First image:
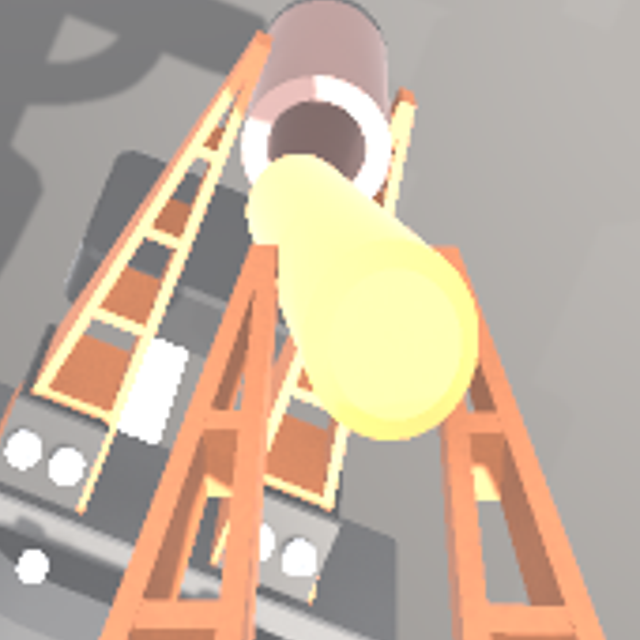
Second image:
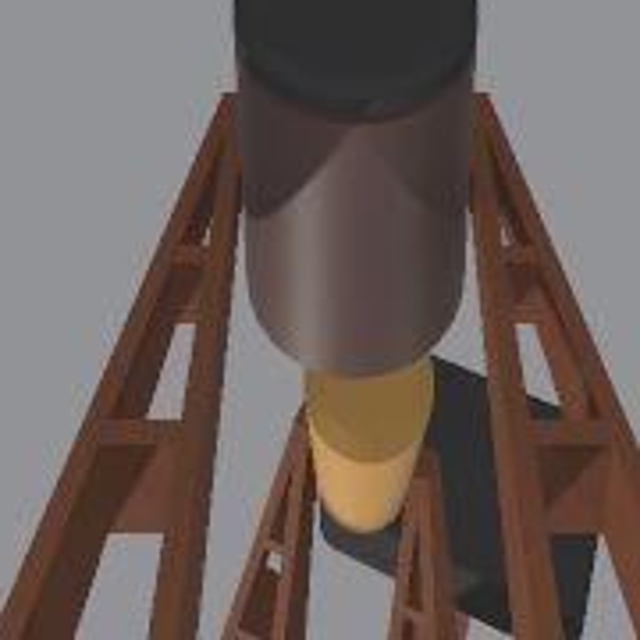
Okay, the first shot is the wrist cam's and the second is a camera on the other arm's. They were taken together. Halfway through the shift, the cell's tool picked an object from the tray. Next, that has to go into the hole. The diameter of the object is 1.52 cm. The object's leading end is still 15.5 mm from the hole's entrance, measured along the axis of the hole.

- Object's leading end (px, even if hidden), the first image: (297, 207)
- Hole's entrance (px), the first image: (316, 148)
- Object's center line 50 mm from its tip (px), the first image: (342, 270)
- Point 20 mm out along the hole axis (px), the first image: (310, 215)
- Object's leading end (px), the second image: (369, 377)
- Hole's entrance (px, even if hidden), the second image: (355, 265)
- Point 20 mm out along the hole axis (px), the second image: (355, 384)
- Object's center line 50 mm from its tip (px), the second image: (364, 444)
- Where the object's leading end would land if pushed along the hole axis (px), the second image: (369, 284)
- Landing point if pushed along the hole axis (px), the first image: (302, 156)
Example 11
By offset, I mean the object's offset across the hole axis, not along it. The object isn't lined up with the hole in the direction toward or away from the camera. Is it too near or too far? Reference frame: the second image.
Too near
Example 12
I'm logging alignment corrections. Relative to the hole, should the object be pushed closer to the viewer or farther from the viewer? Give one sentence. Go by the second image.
It should be pushed farther from the viewer.
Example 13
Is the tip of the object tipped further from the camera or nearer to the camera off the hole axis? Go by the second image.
Nearer
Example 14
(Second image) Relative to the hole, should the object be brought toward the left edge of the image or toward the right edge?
It should be brought toward the left edge.
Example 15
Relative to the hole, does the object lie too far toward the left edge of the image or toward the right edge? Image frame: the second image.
It lies too far toward the right edge.
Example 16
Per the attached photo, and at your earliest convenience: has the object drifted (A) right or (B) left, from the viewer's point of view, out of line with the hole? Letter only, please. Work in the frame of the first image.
B
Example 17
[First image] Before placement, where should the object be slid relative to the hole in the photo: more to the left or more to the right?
It should be slid more to the right.
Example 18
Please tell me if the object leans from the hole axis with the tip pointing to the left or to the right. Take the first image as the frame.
Left
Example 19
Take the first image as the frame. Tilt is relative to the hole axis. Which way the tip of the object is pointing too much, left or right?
It points too much to the left.
